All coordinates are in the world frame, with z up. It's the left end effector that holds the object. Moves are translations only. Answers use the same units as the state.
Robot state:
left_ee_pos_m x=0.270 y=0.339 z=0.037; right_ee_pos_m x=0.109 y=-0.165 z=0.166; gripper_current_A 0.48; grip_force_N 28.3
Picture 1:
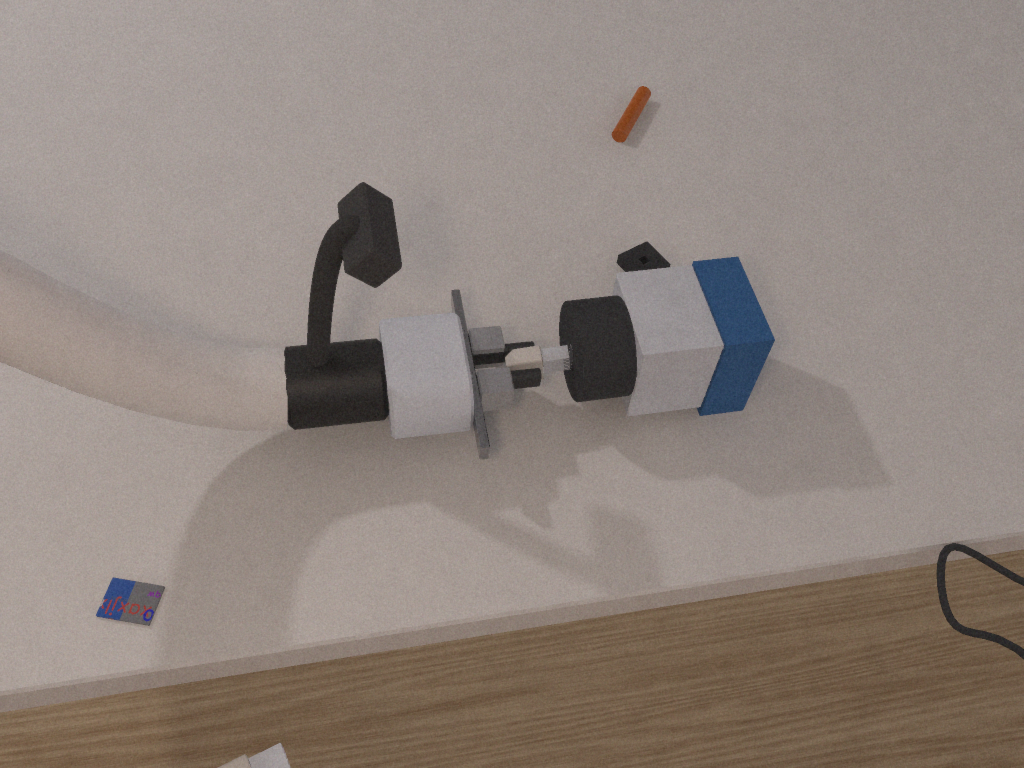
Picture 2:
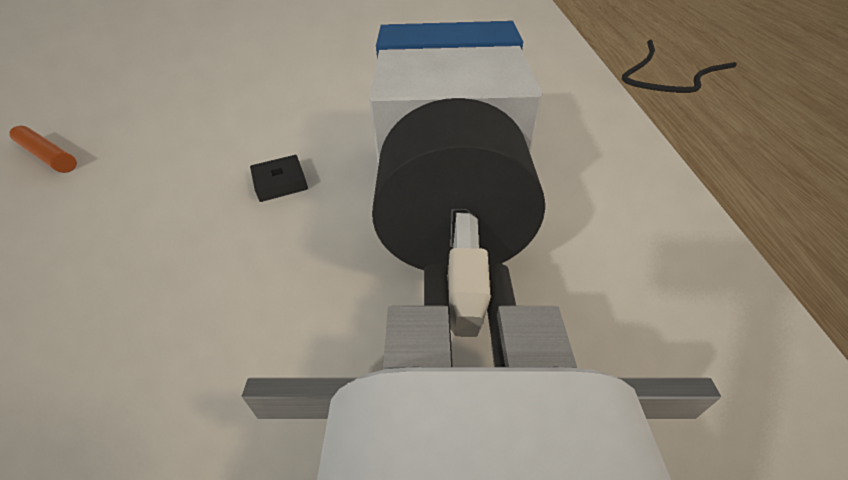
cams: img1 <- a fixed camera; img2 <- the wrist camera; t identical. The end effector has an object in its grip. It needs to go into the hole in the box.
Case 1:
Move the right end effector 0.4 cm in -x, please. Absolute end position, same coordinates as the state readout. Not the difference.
x=0.105 y=-0.165 z=0.166

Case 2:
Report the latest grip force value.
28.3 N
